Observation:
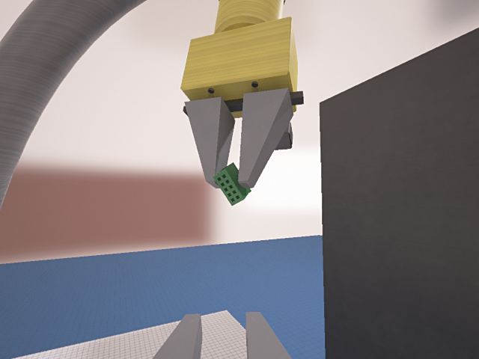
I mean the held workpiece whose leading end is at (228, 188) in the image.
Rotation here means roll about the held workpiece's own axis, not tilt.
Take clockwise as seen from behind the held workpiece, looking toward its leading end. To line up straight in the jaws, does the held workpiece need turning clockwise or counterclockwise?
Counterclockwise
